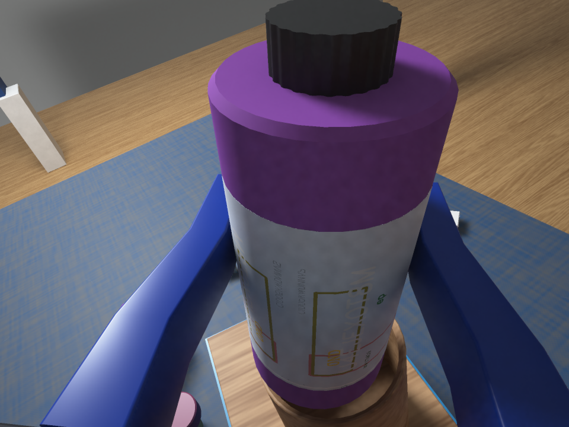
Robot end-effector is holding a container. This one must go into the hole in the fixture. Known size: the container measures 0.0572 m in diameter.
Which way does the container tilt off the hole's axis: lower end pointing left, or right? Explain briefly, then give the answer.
Lower end at (316,344)
50 mm back along its center line: (320,272)
If it were straight, that would be at (294,269)
The difference has a component of 23.7 px right
At about 2.75 px/mm, that's 23.7 / 2.75 = 8.6 mm
Its back end leans asin(8.6 / 50) = 10° that way, so its lower end points left
Final answer: Left
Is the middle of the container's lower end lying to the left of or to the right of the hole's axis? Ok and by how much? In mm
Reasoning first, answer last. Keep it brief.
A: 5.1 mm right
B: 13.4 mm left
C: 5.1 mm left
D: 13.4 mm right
Lower end at (316,344), hole at (329,346)
Gap along the axis ≈ 6.9 mm
Pushed straight in, it lands at (319,352)
Its miss has a component of 11.1 px left
Scale that way ≈ 2.18 px/mm
Offset = 11.1 / 2.18 = 5.1 mm
Final answer: C
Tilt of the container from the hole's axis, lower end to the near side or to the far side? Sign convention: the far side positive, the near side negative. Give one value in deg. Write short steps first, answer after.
If it were straight, the container would be seen about 33° from end-on
It's seen about 29° from end-on
Its back end leans 33 - 29 = 4° to the near side, so its lower end points to the far side
Final answer: 4
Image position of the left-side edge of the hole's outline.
(265,364)
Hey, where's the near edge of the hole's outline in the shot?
(348,413)
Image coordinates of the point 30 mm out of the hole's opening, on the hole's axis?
(318,307)
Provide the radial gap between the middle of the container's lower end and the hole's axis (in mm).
5.2 mm
